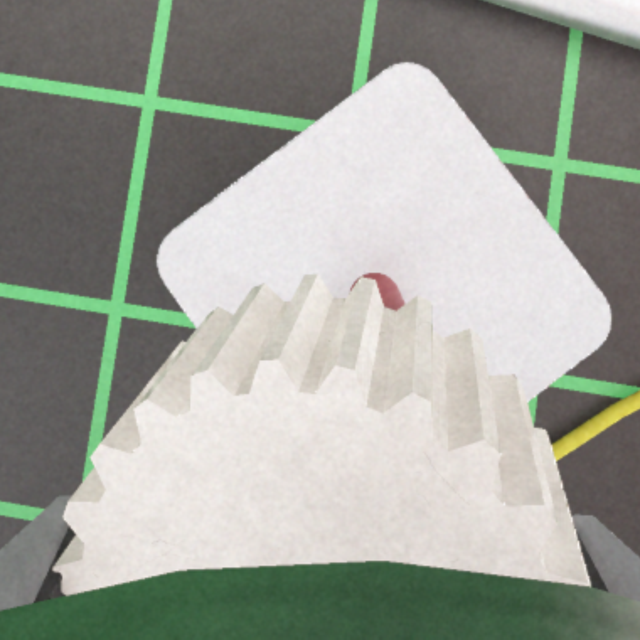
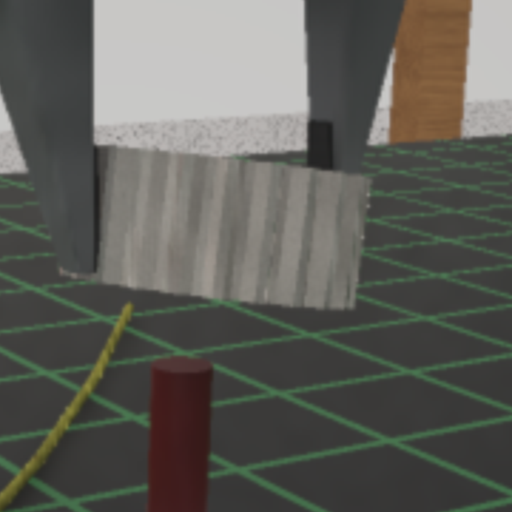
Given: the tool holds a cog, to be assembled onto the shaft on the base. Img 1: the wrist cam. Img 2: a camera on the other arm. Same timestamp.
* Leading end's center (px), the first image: (340, 482)
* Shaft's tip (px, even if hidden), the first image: (405, 398)
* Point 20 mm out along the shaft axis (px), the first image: (432, 484)
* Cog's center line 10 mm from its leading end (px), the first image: (327, 542)
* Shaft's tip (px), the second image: (182, 364)
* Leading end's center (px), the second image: (205, 289)
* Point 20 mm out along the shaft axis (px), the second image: (185, 248)
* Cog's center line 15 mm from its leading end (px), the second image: (215, 203)
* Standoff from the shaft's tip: 11 mm
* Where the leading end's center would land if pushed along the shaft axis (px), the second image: (203, 348)
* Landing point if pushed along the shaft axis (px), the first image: (336, 436)
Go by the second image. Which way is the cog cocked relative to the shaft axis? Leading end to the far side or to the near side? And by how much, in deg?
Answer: Near side, 10°
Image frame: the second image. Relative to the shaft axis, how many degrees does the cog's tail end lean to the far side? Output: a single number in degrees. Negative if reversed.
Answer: 10
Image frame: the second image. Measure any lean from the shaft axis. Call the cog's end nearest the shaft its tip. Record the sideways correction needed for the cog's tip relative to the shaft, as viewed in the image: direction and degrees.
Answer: Right, 5°
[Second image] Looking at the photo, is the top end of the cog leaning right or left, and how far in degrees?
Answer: Right, 5°
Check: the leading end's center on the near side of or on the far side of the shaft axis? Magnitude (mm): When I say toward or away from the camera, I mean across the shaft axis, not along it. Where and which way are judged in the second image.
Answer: Far side, 11 mm
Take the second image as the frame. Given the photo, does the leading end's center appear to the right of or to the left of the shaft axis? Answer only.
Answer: Right
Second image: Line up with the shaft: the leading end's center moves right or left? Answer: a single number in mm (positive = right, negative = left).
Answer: -4
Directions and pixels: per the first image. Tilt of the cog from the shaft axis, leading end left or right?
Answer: Right
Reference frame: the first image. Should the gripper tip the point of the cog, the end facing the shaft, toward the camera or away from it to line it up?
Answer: Away from it
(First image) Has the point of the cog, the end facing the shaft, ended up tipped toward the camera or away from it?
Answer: Toward the camera
